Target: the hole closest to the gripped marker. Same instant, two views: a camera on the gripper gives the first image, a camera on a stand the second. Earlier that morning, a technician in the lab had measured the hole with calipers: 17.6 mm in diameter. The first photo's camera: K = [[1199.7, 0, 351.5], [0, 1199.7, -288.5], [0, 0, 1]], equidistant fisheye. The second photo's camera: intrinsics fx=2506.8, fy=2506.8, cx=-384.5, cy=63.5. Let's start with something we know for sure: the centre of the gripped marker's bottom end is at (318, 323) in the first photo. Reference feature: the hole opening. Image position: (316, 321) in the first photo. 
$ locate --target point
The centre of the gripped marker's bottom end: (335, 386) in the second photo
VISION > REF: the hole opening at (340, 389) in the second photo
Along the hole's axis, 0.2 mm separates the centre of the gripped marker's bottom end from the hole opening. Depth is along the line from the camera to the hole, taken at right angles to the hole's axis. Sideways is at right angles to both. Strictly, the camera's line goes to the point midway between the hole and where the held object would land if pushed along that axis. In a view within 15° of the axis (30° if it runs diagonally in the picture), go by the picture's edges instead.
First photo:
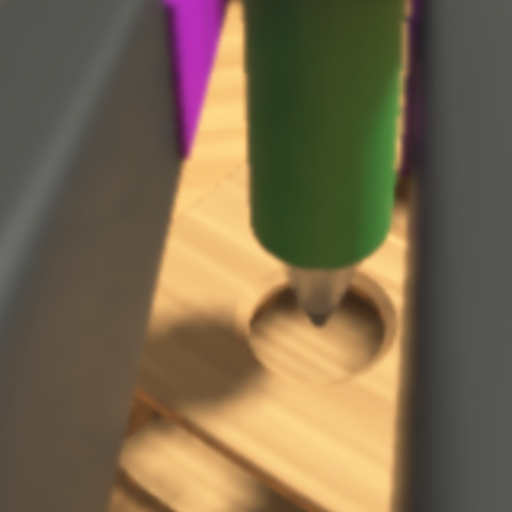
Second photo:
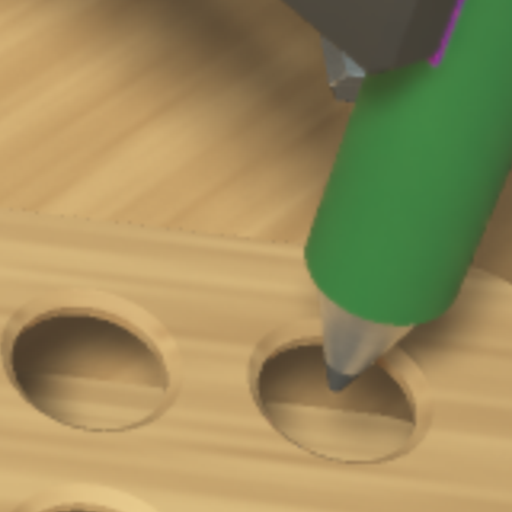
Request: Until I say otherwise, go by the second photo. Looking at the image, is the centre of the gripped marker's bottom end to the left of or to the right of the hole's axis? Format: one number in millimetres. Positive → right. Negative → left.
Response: -0.6
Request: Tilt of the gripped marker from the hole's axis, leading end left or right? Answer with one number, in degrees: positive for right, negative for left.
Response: 0
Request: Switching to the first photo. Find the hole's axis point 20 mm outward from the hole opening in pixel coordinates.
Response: (315, 218)
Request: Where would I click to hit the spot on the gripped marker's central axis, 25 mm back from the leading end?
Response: (320, 191)
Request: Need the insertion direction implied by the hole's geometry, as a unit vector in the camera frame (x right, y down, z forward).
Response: [-0.02, 0.92, 0.40]
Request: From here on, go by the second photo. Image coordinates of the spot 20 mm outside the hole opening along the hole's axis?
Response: (387, 271)
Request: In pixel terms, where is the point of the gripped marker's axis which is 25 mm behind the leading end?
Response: (392, 238)
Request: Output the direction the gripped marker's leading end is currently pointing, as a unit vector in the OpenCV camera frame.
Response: [-0.04, 0.71, 0.70]
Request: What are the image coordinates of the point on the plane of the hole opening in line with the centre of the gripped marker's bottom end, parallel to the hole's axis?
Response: (335, 387)
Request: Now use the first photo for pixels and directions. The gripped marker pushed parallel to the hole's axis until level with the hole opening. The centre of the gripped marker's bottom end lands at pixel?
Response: (318, 324)
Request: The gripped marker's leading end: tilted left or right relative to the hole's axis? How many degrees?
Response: 1° left
